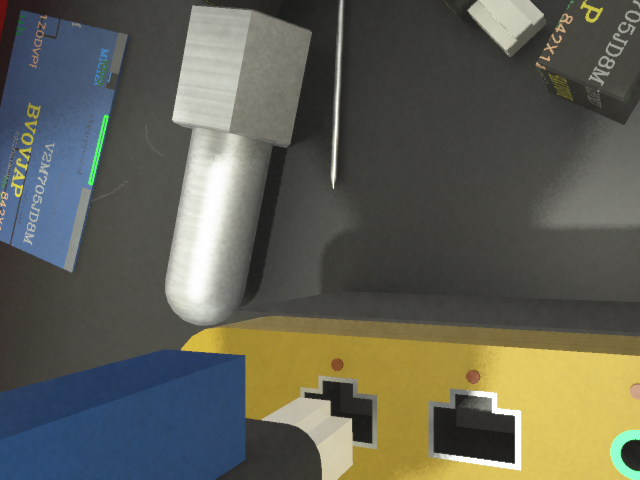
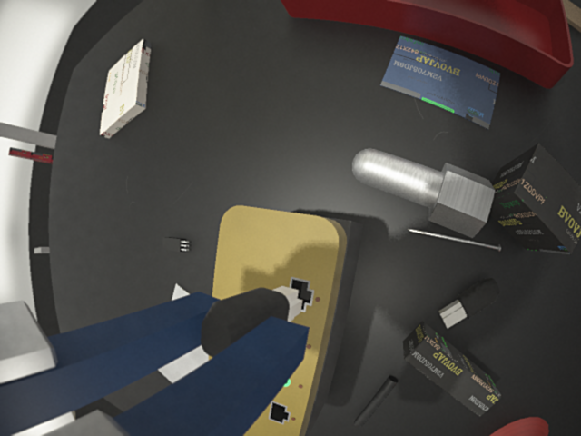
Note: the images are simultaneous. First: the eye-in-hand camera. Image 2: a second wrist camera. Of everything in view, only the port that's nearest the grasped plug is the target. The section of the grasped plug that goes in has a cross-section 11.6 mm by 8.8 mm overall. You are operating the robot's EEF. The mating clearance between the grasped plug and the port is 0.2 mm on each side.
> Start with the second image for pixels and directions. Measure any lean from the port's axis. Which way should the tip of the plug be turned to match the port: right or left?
Left

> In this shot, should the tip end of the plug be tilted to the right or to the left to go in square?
It should be tilted to the left.

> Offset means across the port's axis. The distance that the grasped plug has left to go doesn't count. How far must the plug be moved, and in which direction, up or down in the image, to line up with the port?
1 mm up

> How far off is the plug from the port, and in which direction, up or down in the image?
1 mm down

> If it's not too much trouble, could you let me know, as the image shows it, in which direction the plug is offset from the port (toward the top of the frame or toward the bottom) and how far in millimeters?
Toward the bottom of the frame, 1 mm
